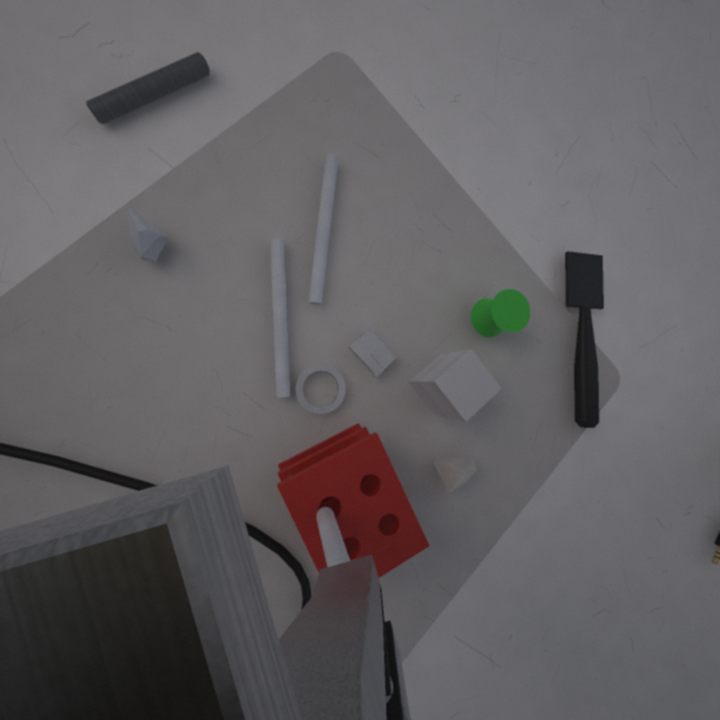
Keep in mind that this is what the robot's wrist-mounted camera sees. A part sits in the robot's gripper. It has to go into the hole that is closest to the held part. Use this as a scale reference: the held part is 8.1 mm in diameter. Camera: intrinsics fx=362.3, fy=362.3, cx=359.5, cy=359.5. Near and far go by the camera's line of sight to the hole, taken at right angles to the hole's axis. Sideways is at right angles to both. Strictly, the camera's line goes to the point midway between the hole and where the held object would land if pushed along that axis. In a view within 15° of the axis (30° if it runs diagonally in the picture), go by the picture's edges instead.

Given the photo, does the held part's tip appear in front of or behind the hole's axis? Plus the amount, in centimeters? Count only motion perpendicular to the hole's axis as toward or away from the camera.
Behind, 0.2 cm
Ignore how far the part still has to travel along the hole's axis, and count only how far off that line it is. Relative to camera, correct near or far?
Near
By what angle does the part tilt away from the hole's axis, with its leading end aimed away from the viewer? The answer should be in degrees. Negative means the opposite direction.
-3
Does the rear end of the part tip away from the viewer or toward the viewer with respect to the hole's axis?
Away
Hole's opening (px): (330, 508)
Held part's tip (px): (324, 514)
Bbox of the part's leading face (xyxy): [317, 507, 332, 522]
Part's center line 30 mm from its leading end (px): (333, 546)
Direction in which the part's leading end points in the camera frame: [-0.21, 0.01, 0.98]
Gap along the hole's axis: 0.0 cm
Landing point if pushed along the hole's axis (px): (324, 514)
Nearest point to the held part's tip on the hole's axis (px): (330, 508)
